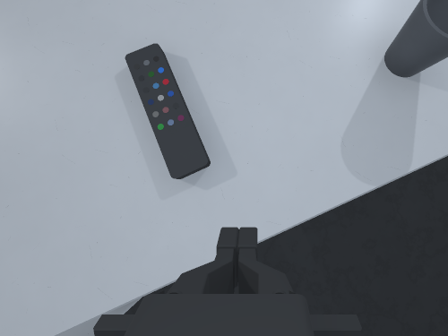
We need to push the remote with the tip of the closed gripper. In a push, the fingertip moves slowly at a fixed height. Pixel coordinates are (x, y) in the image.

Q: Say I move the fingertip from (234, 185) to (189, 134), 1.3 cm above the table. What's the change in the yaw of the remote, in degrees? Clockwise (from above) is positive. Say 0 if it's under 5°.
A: 14
